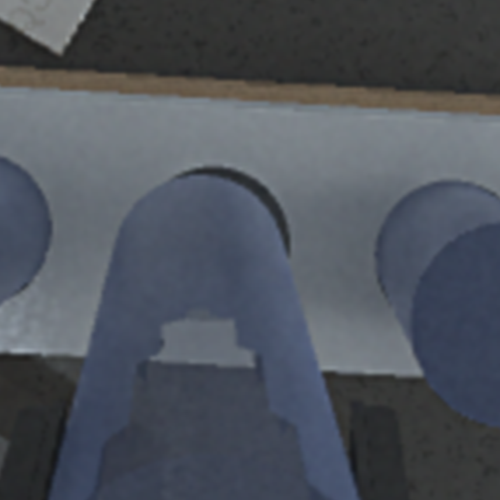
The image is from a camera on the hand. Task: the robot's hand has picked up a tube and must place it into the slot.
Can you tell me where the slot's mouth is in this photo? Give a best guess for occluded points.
[213, 243]
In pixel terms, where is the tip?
[198, 259]
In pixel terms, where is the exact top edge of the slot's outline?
[213, 166]
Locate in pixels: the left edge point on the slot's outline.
[136, 243]
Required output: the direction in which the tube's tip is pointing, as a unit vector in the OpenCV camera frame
[-0.06, 0.00, 1.00]
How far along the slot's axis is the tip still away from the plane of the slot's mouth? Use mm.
Can't tell exactly from nearly end-on: probably 20 to 48 mm. A side view would help.
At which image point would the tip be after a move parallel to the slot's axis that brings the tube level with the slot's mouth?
[208, 236]
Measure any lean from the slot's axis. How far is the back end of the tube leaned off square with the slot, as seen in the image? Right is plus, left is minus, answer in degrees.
4°
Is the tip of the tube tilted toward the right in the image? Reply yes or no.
no
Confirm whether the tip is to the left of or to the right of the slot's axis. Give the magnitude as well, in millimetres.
Left, 1 mm
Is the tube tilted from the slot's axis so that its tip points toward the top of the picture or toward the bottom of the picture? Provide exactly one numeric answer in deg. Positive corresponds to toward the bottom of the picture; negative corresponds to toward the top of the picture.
-5
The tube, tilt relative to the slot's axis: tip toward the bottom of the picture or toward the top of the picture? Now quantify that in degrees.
Up, 5°
